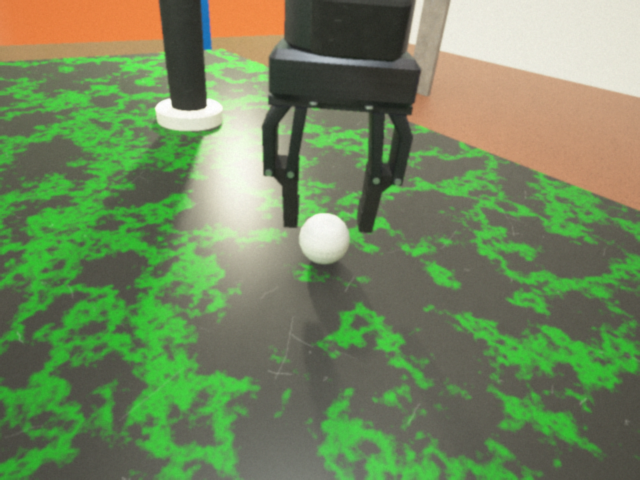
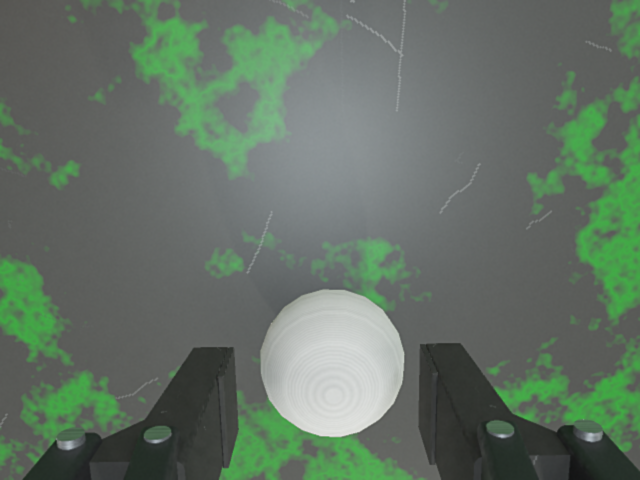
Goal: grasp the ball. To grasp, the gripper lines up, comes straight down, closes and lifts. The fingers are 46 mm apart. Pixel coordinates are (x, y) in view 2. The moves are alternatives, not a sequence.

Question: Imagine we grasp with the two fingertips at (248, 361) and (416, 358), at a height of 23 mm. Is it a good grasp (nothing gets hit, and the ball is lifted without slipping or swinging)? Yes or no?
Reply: Yes

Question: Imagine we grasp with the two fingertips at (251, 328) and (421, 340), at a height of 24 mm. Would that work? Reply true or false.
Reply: true

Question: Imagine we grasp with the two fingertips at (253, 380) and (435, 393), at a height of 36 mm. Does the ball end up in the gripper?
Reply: No

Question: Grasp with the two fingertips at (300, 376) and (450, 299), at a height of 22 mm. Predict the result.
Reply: A finger hits the ball on the way in.

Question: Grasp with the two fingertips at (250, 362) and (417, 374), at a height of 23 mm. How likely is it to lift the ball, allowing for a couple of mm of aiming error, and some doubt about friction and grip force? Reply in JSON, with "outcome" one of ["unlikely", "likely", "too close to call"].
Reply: {"outcome": "likely"}
